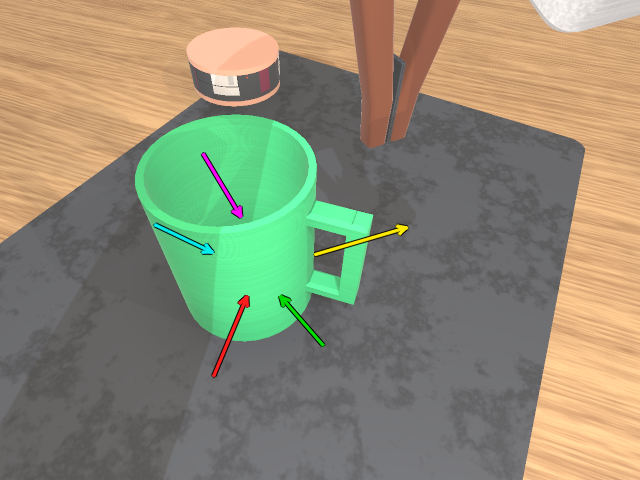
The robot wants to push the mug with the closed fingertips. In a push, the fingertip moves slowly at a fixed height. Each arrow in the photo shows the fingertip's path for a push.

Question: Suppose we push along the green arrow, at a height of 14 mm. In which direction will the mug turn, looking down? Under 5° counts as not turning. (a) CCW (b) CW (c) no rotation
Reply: c
